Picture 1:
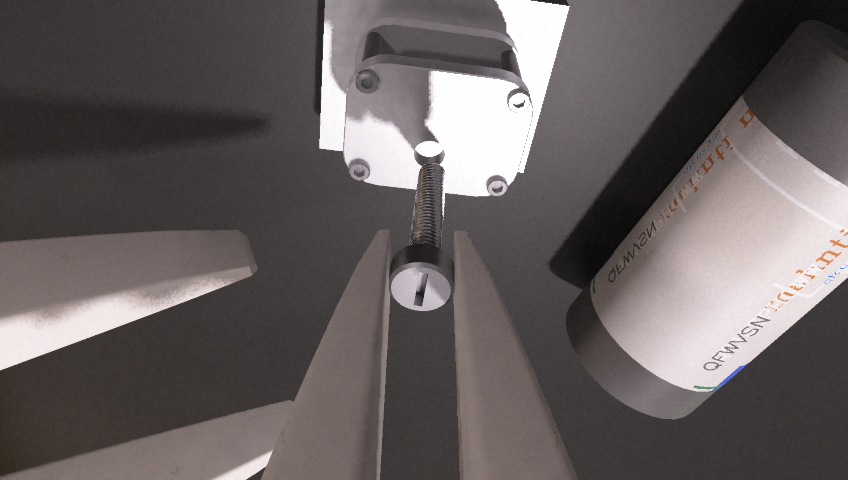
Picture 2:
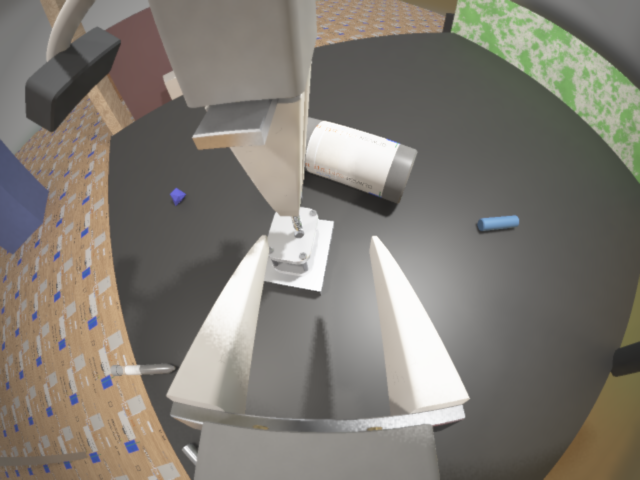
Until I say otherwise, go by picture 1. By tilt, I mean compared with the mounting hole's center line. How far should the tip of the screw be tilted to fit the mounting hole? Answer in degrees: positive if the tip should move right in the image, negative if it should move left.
-4°
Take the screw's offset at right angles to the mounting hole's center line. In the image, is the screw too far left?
No
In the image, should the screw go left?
Yes
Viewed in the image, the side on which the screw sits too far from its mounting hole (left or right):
Right
